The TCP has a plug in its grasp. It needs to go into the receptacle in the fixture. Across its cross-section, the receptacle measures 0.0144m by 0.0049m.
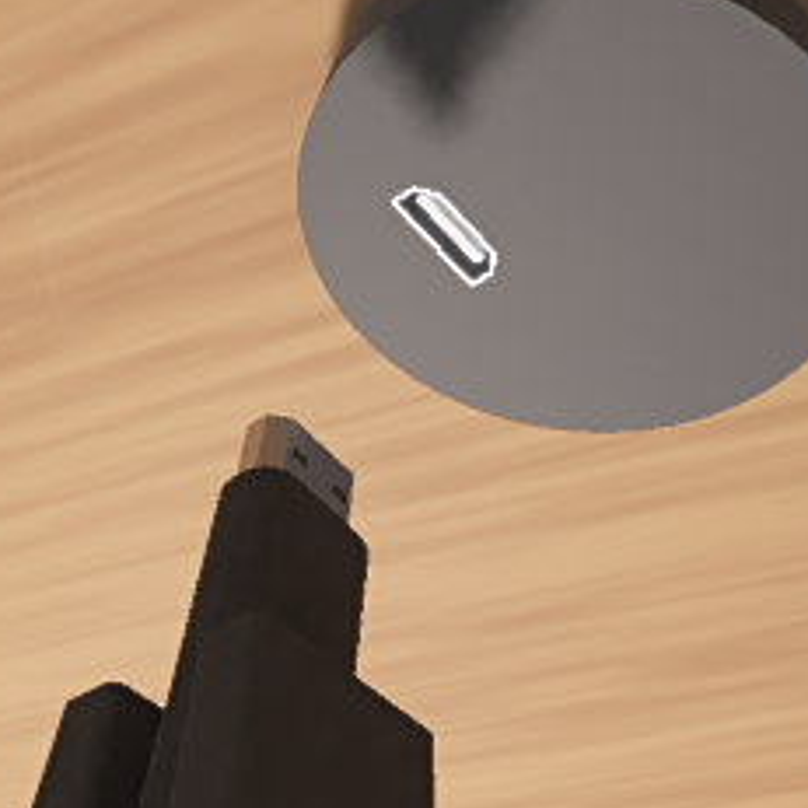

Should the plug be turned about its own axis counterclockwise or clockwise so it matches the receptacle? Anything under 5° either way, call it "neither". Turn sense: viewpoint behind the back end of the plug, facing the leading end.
neither
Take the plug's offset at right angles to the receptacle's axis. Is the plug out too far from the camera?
Yes
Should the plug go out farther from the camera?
No
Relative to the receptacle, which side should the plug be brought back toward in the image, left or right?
Right
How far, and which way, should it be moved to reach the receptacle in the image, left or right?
9 mm right
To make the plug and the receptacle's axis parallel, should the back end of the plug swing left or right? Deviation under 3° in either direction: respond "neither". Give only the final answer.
left
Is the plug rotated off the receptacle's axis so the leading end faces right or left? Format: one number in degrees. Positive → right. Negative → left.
-5.2
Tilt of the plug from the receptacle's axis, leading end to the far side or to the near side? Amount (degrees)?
3.6° to the far side
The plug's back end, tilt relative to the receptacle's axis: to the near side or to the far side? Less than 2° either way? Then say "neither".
near side
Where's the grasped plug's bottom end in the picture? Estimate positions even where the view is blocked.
x=308, y=454
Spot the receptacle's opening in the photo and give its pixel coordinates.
x=449, y=233
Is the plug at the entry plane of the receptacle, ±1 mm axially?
no
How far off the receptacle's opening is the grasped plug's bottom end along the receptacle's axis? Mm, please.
26 mm
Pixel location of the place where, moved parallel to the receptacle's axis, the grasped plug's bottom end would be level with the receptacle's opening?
x=357, y=293
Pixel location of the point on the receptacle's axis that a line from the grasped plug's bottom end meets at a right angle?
x=414, y=392
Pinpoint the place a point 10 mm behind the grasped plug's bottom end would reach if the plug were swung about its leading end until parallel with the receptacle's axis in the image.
x=284, y=531
